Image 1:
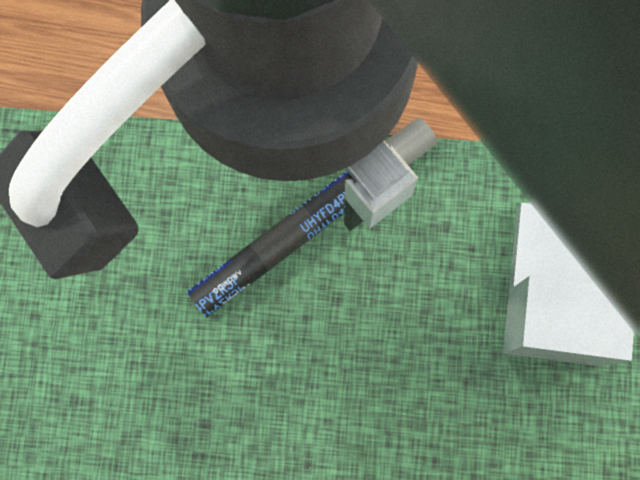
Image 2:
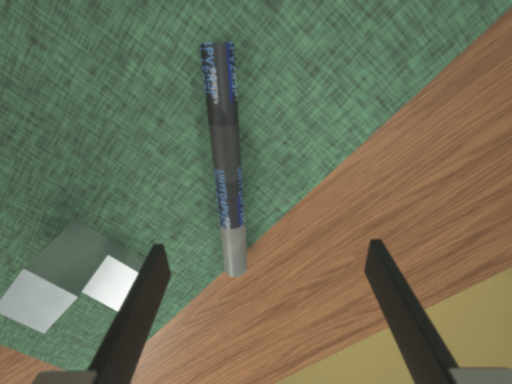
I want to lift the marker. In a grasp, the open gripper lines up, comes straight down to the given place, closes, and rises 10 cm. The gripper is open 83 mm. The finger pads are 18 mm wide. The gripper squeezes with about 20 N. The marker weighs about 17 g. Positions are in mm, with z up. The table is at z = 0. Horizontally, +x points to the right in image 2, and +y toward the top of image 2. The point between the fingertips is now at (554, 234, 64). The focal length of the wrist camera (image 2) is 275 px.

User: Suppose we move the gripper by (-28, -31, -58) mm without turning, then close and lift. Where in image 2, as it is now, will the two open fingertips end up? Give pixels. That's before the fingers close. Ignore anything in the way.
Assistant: (158, 234) and (284, 231)

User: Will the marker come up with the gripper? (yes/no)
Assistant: yes
